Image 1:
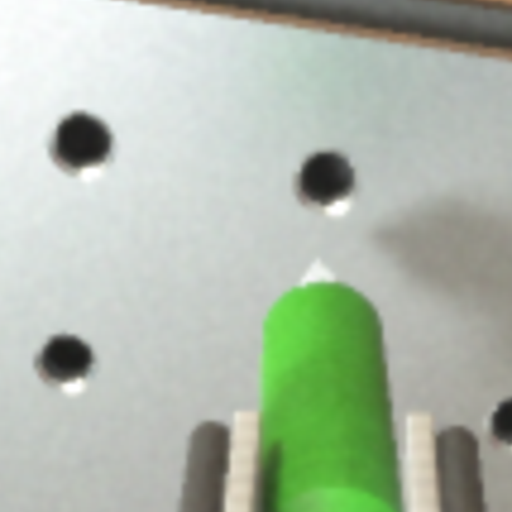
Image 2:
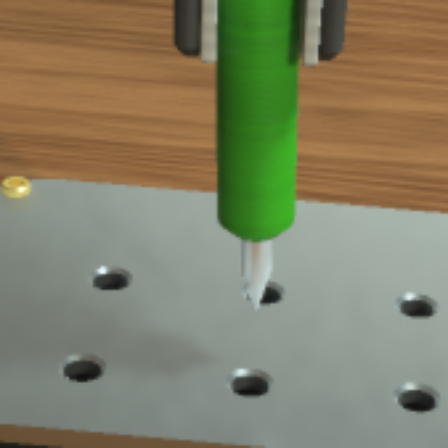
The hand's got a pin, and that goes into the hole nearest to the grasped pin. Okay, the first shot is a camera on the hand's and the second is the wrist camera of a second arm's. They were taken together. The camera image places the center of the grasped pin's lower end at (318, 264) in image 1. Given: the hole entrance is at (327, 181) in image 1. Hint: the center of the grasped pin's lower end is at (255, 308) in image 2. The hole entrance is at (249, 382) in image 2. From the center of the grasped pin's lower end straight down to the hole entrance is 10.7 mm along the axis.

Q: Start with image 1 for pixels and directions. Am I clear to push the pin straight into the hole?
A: Not yet. Swing the pin's tail end 2.3 deg left, pivoting on its leading end. Move the pin 0.5 mm right and 4.5 mm towards the camera. Then guide it straight in.
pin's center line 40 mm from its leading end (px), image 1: (329, 476)
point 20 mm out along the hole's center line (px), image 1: (324, 262)
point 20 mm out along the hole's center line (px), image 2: (255, 271)
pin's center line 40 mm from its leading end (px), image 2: (257, 57)
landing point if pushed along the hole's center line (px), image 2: (252, 365)
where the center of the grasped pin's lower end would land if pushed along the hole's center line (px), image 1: (320, 221)
